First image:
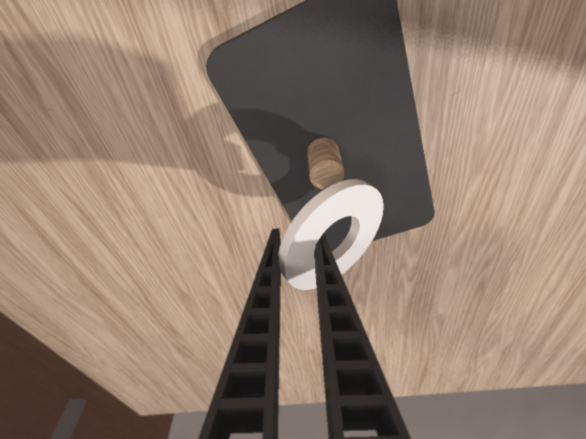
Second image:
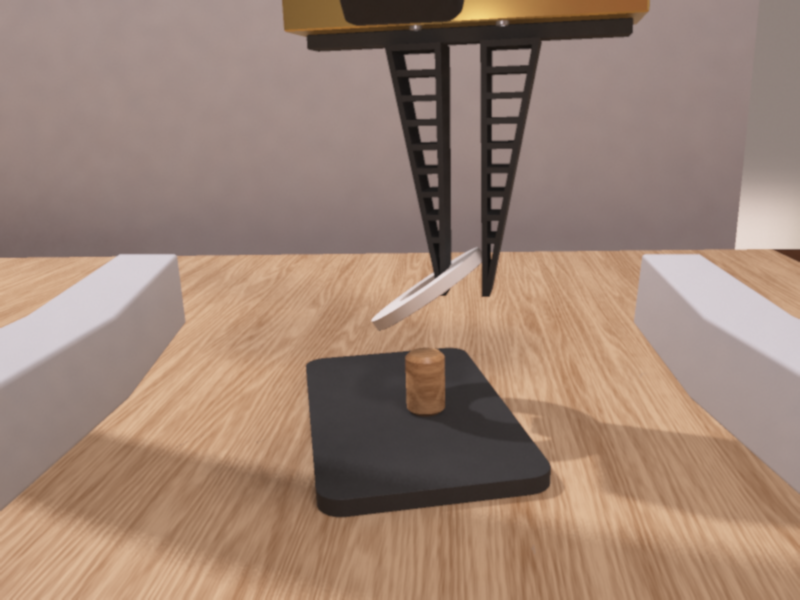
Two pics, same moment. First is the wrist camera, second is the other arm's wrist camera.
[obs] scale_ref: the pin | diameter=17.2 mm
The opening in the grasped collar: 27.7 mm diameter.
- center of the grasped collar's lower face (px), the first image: [329, 234]
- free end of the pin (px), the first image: [327, 177]
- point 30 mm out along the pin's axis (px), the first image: [334, 216]
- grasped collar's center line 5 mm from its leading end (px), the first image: [336, 240]
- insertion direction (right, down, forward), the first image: [-0.01, -0.65, 0.76]
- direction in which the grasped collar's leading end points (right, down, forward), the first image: [-0.57, -0.54, 0.62]
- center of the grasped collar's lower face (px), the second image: [431, 293]
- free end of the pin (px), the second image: [424, 352]
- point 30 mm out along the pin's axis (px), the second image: [423, 286]
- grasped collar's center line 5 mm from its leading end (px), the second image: [425, 284]
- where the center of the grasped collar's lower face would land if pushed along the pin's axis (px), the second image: [432, 339]
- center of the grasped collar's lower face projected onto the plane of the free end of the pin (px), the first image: [325, 205]
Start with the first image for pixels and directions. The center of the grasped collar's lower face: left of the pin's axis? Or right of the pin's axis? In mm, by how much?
3.1 mm left
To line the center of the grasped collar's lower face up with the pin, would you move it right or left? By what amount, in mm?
3.1 mm right
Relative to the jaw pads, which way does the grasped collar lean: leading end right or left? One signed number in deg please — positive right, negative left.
-34.1
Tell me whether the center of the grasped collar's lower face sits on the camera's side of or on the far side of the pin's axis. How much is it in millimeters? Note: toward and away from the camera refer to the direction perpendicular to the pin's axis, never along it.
17.5 mm to the far side
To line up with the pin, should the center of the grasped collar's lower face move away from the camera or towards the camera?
towards
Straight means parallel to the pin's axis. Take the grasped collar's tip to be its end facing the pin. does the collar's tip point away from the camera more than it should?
no
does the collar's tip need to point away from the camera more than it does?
yes
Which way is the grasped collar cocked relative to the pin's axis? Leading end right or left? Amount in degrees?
33.4° left
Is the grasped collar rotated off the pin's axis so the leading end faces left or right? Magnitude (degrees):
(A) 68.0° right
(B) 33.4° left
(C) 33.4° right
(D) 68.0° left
B
